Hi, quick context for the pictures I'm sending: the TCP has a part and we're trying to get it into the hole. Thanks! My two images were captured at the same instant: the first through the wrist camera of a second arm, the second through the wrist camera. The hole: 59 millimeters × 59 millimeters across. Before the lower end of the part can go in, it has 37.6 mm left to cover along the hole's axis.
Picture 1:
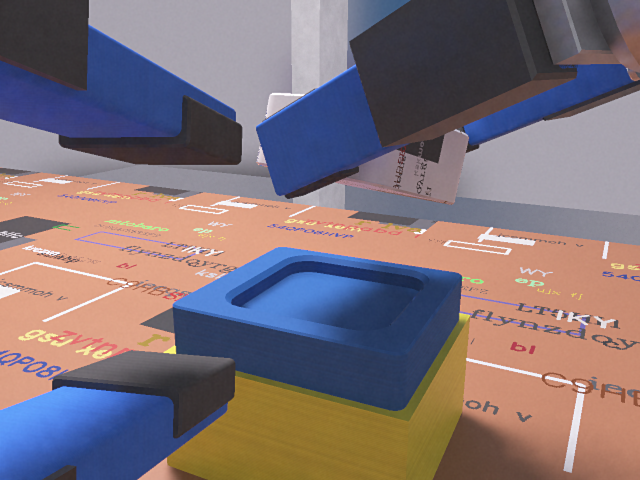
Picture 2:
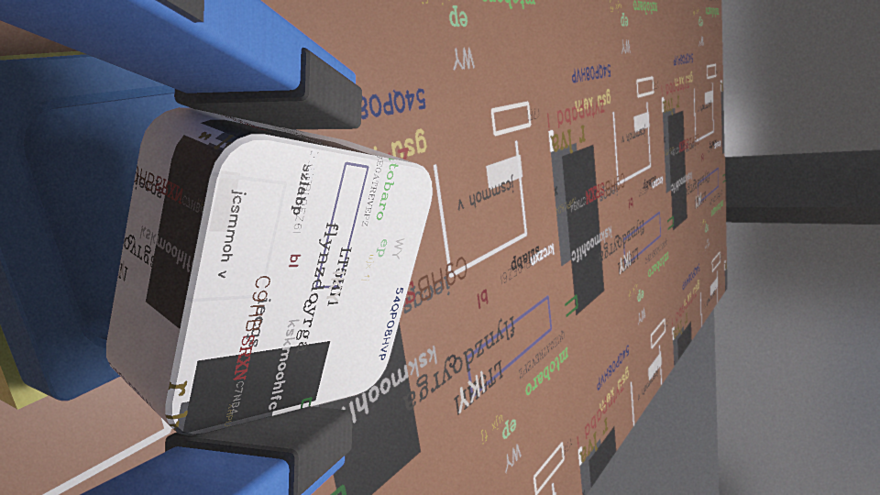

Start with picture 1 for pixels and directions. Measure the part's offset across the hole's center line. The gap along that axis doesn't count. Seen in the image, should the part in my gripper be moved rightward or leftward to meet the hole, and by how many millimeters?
Leftward, 8.3 mm

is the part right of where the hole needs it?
yes

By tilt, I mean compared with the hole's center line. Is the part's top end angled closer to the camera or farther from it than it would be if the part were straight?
It's angled farther from the camera.

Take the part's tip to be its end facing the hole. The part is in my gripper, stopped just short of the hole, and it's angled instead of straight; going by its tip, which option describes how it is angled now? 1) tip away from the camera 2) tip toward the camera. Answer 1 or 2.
2

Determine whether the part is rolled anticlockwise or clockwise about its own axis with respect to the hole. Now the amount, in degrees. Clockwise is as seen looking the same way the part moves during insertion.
19° clockwise

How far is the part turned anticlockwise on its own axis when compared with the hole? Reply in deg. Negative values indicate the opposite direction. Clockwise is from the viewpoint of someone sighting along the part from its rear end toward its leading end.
-19

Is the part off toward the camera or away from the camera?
away from the camera

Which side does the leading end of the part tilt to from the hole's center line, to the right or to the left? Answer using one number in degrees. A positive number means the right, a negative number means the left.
-11
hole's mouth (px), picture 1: [331, 286]
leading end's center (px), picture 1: [355, 184]
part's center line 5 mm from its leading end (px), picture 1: [358, 171]
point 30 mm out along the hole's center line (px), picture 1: [332, 208]
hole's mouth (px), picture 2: [175, 207]
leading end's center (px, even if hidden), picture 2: [249, 248]
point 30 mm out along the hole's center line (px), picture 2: [241, 208]
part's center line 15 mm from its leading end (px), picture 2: [289, 270]
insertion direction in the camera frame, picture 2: [-0.79, -0.04, 0.61]
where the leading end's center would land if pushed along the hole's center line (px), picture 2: [164, 242]
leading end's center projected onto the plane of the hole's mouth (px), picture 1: [353, 282]

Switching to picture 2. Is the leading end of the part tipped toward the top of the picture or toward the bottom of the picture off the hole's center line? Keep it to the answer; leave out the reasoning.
up

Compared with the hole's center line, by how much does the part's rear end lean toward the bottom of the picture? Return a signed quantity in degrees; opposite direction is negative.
16

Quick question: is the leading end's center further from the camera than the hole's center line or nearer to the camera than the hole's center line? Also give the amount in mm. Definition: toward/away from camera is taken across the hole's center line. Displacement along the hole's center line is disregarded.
2.8 mm nearer

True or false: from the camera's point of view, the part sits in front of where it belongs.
True
